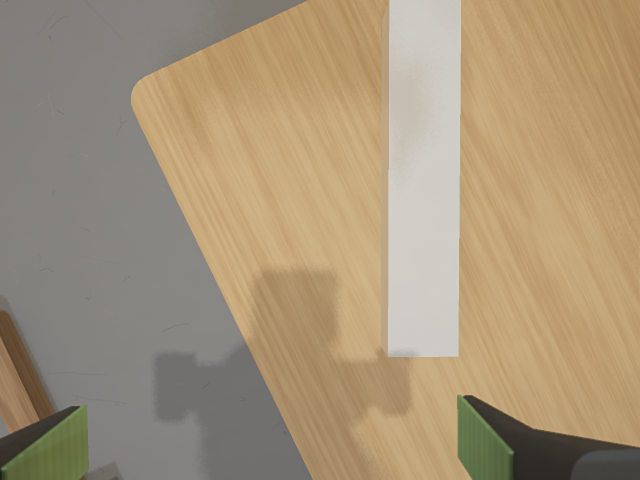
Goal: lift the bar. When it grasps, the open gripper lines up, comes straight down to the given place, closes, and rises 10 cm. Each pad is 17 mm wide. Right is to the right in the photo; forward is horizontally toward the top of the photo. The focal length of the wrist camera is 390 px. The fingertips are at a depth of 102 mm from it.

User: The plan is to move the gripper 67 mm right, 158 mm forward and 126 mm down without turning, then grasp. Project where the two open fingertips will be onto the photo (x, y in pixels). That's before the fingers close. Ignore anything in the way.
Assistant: (326, 47) and (491, 47)

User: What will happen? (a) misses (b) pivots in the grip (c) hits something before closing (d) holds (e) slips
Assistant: d

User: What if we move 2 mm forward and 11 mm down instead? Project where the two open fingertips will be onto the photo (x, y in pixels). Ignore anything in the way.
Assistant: (109, 408) and (443, 399)
